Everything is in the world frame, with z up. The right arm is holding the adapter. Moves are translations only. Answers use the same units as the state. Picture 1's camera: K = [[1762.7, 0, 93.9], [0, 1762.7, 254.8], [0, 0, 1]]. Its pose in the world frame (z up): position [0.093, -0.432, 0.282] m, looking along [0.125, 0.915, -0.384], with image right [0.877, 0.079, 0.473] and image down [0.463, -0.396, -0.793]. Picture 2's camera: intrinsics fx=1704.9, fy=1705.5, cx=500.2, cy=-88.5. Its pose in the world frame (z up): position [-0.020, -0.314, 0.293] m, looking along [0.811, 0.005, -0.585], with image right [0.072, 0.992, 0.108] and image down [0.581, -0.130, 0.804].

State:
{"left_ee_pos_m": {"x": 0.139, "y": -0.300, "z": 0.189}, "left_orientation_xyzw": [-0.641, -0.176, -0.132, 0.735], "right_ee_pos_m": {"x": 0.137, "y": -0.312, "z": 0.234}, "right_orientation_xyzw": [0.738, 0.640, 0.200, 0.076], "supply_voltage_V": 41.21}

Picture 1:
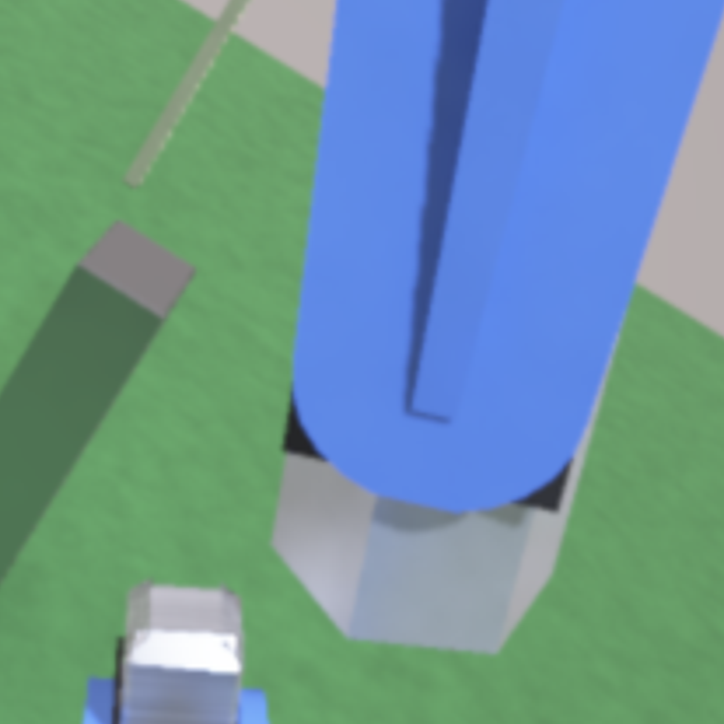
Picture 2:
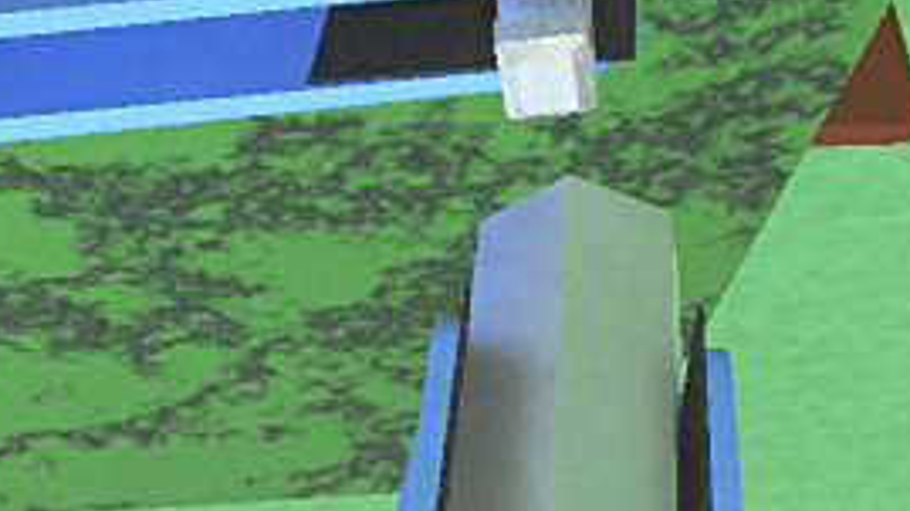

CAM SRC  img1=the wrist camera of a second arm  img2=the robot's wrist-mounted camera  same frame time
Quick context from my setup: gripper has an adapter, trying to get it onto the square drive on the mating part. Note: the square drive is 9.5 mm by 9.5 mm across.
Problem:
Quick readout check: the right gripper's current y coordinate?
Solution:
-0.312 m
